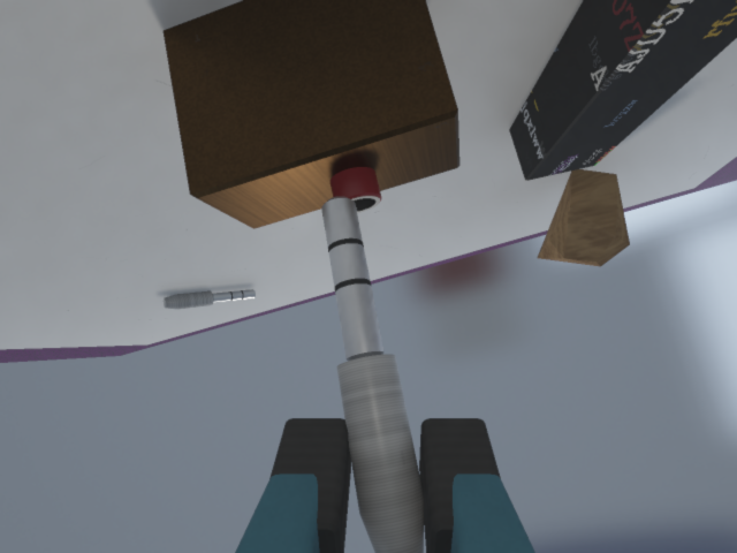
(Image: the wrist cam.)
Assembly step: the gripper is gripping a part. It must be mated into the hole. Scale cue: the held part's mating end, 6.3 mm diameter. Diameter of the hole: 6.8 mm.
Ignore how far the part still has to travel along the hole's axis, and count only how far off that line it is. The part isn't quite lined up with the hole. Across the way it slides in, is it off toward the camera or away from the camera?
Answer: toward
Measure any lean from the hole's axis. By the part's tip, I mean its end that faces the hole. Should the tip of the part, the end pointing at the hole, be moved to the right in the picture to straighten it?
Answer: No
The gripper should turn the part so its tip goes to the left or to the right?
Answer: So the tip goes to the left.
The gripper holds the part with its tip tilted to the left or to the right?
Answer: The tip is tilted to the right.
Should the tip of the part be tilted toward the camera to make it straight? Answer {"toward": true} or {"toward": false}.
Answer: {"toward": true}
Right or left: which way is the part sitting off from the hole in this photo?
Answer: left
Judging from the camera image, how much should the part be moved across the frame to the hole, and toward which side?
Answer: 4 mm toward the right
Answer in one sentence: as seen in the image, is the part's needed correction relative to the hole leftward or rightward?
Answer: Its needed correction is rightward.
